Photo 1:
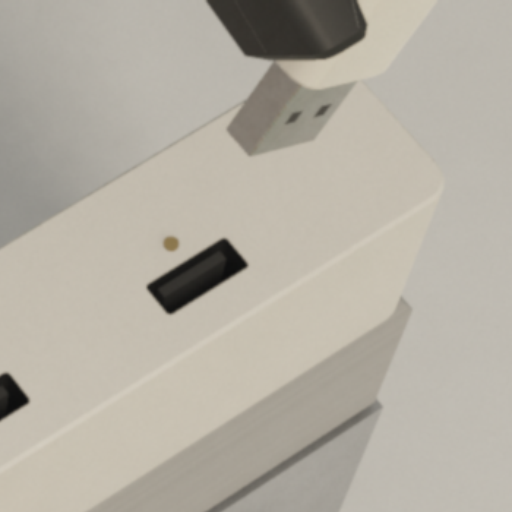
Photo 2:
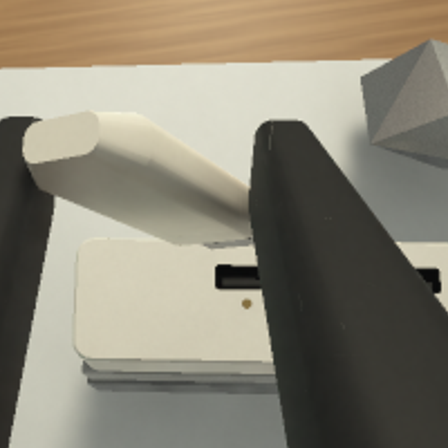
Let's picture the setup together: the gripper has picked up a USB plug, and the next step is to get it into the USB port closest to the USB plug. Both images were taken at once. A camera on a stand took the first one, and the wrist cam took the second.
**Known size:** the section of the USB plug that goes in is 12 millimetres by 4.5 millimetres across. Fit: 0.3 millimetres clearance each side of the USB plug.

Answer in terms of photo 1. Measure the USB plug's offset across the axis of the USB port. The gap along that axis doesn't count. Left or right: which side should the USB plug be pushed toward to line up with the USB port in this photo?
left
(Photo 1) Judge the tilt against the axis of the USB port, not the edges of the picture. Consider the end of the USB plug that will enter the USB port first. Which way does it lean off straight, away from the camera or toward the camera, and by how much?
Toward the camera, 24°
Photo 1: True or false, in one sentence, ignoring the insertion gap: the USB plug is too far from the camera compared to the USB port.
True, it is too far from the camera.
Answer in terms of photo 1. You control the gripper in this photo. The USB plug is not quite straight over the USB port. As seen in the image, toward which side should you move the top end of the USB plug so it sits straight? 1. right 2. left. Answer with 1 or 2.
2
